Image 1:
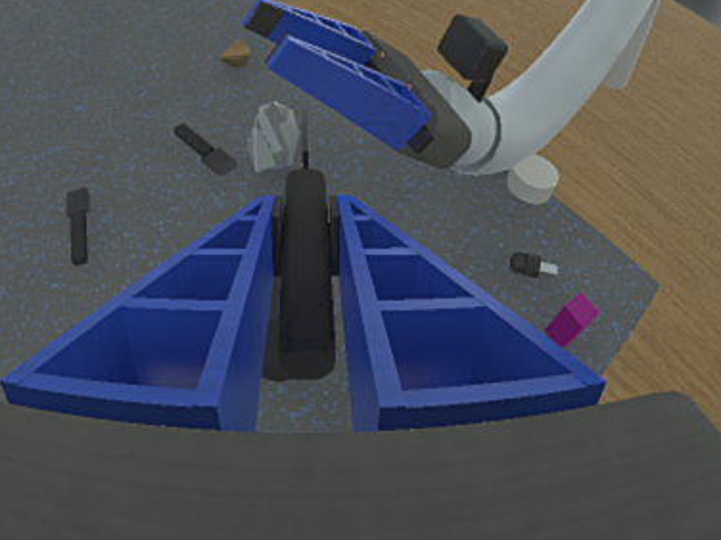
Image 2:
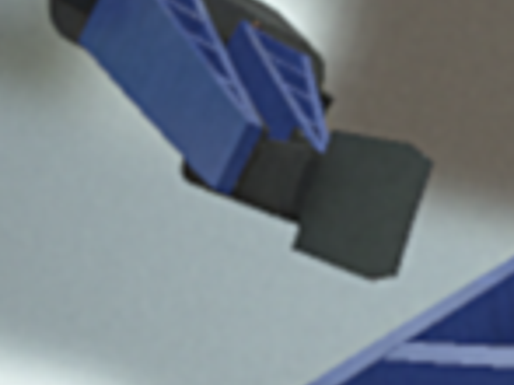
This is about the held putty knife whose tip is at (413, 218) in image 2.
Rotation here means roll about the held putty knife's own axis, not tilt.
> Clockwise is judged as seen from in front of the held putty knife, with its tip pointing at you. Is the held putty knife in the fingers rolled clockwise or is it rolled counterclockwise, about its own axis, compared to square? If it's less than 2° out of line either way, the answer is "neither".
neither
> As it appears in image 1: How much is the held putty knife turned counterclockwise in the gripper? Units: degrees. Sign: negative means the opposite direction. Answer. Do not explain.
0
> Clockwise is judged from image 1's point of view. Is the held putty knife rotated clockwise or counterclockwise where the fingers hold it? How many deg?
0°
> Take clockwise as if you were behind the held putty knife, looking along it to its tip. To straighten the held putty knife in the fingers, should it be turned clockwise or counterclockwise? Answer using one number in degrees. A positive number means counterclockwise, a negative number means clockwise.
0
